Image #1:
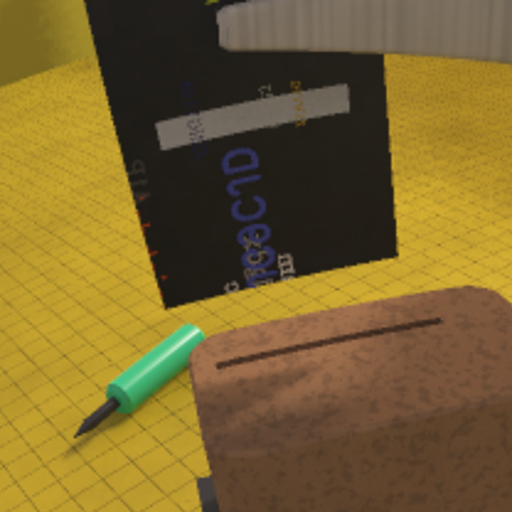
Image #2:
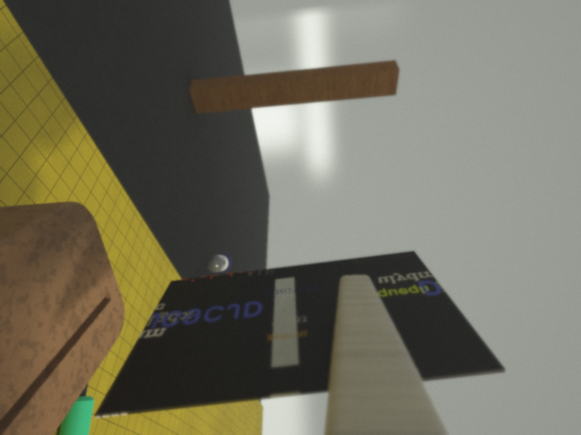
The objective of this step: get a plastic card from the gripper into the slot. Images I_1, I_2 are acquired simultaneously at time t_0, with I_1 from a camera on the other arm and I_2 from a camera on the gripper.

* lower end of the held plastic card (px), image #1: (281, 280)
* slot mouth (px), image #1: (330, 341)
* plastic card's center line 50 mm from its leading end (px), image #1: (246, 72)
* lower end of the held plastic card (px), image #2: (142, 332)
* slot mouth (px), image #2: (56, 361)
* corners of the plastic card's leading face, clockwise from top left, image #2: (169, 282), (170, 285), (98, 412), (96, 409)
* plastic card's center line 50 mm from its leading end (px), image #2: (318, 311)
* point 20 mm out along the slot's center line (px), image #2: (130, 357)
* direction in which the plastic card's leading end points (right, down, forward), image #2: [-0.99, 0.13, 0.03]
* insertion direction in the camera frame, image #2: [-1.00, 0.07, 0.07]
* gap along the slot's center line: 18.7 mm
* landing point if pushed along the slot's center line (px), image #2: (79, 335)
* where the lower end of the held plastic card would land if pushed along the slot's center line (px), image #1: (290, 348)

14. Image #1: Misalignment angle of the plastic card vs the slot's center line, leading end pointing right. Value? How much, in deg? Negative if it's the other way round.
3

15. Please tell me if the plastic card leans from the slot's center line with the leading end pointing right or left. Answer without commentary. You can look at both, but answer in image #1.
right

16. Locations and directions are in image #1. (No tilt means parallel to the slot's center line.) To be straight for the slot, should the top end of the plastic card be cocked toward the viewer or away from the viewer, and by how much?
Away from the viewer, 3°

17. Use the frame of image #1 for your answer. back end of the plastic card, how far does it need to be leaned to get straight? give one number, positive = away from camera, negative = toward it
+3°

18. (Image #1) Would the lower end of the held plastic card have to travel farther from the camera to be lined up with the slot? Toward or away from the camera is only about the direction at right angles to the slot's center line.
yes

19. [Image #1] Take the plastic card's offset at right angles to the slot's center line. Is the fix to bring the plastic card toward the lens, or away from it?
Away from the lens, 1.1 mm.

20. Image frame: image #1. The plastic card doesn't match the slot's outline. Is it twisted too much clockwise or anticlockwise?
clockwise

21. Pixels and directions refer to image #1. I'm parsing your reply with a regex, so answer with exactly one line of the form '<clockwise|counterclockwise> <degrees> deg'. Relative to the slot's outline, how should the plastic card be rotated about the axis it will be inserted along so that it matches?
counterclockwise 3 deg
